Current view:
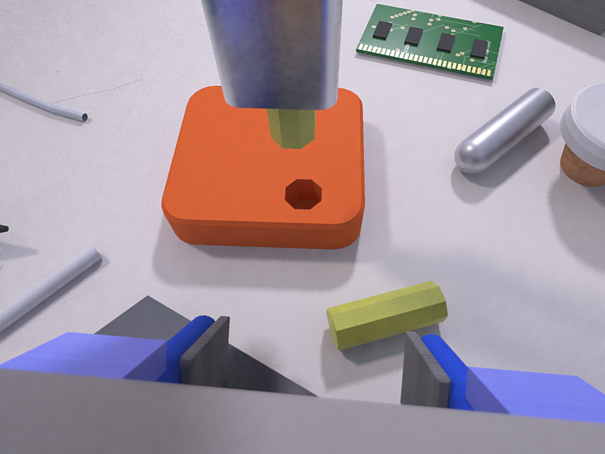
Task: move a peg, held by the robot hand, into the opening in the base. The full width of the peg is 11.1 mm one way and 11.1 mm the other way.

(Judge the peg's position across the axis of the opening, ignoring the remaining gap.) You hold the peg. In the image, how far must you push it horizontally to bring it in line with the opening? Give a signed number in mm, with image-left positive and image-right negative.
-1.8 mm
